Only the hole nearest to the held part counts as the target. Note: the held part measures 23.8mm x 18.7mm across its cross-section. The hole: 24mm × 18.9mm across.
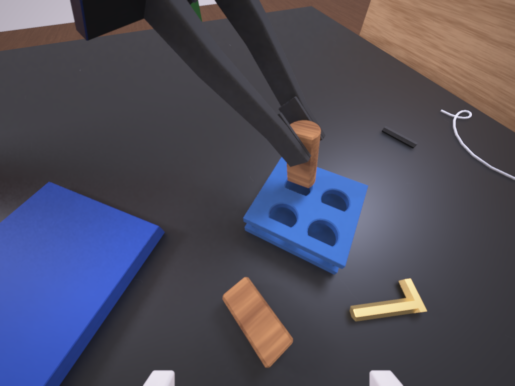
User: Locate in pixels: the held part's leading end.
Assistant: [301, 179]
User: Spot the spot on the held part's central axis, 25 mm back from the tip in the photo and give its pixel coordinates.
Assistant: [301, 158]
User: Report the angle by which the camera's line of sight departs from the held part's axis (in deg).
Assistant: 42°
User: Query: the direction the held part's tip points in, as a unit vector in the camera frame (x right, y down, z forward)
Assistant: [0.14, 0.62, 0.77]
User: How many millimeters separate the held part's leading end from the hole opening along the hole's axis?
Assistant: 10.9 mm
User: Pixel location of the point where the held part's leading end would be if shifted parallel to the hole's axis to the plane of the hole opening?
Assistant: [299, 186]
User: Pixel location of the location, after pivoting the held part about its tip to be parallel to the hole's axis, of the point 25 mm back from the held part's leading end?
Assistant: [306, 159]
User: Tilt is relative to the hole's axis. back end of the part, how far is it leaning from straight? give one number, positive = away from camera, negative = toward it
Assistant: +2°
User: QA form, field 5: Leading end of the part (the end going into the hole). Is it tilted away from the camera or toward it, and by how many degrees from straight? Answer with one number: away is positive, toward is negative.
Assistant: -2°
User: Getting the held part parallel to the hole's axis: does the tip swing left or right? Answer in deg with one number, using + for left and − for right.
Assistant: 9
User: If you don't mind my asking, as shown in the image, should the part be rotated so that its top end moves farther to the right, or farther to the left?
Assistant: Its top end should move 9° farther to the right.
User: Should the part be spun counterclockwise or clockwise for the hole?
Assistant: Counterclockwise
